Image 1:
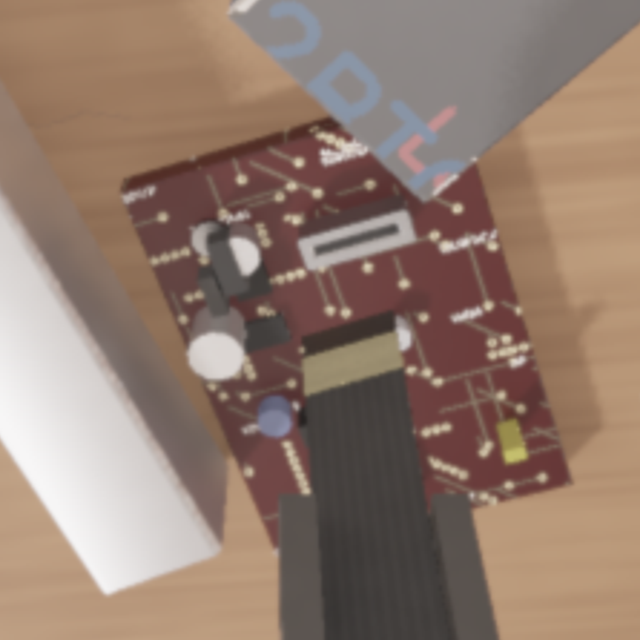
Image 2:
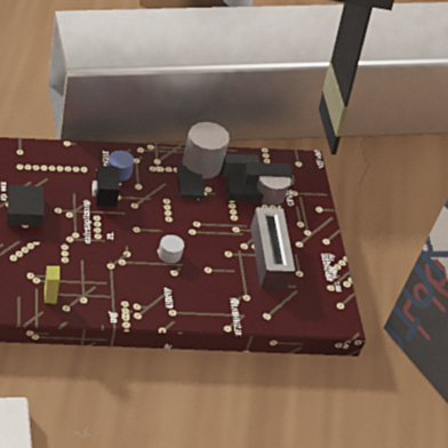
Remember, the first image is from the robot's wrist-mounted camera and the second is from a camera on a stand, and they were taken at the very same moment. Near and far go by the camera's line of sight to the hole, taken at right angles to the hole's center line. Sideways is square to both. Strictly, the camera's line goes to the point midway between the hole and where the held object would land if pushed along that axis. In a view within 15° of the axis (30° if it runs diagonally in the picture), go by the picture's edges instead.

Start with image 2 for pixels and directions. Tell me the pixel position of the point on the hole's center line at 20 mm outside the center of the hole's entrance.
(303, 156)

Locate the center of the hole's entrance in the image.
(275, 238)

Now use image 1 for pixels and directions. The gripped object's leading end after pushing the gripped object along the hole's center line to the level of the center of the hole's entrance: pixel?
(340, 225)

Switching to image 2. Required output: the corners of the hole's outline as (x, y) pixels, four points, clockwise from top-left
(266, 214), (275, 214), (284, 263), (275, 263)

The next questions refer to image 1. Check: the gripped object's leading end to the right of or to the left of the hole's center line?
Left

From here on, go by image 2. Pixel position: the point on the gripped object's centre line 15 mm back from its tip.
(345, 57)

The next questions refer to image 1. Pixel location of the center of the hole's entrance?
(356, 240)

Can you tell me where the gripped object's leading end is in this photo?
(348, 325)

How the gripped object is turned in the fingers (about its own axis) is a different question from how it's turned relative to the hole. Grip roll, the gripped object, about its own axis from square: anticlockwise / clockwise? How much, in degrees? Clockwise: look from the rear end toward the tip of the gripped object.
21° anticlockwise

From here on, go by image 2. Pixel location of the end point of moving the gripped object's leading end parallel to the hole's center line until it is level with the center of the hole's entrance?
(290, 233)

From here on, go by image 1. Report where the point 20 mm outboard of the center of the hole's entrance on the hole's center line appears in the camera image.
(364, 322)

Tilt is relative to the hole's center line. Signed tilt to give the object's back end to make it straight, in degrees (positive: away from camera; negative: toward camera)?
-5°

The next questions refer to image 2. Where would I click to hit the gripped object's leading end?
(327, 131)

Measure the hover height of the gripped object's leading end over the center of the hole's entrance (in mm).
24.4

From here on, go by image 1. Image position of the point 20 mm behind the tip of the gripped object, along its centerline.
(361, 448)

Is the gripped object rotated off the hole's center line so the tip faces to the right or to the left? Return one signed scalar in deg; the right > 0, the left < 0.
-1

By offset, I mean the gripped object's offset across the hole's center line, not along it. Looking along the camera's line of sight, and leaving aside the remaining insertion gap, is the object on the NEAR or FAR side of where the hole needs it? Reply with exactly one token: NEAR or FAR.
NEAR

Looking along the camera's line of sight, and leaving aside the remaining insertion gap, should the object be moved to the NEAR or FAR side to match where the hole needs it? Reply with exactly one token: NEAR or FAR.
FAR
